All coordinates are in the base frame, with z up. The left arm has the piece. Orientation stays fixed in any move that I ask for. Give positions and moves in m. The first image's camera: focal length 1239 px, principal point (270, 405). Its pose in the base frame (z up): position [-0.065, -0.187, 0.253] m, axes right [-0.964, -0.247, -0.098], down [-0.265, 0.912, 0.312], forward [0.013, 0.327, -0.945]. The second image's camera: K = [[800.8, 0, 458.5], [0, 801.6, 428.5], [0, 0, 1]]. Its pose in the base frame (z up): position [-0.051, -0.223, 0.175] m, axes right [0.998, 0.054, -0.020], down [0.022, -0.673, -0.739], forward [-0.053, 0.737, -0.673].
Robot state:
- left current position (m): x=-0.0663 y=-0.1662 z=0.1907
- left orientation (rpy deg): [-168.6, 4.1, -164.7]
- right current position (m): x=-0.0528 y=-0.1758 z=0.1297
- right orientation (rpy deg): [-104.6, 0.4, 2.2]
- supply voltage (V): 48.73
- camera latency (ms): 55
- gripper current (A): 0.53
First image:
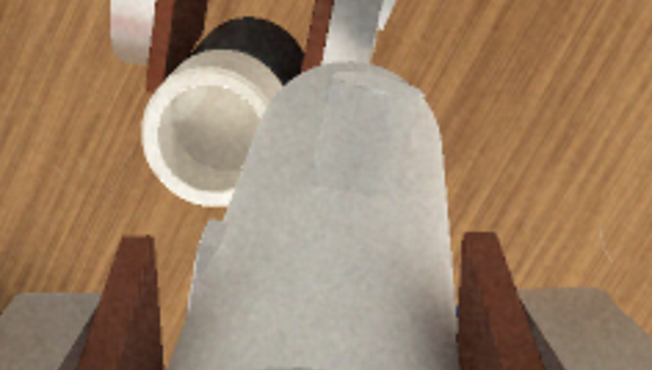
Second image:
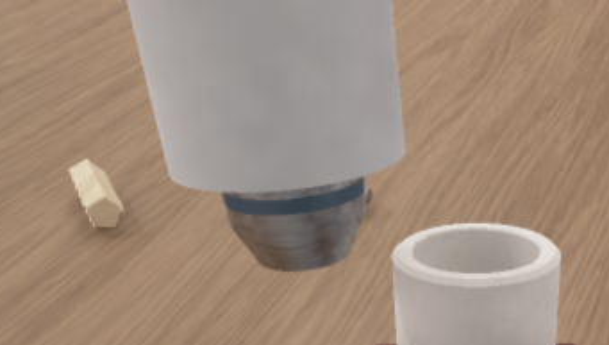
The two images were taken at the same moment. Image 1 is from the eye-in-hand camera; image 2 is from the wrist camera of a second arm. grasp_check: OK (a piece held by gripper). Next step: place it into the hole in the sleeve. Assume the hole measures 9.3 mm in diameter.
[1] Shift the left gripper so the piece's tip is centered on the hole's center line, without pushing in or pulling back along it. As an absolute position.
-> x=-0.0548 y=-0.1622 z=0.1900

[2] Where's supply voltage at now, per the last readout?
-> 48.73 V
